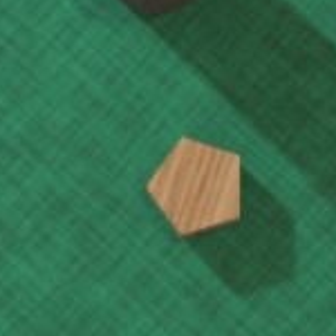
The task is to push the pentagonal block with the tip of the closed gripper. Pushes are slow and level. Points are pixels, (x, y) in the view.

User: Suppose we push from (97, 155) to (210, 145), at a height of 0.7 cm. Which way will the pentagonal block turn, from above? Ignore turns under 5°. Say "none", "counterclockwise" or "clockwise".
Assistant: clockwise
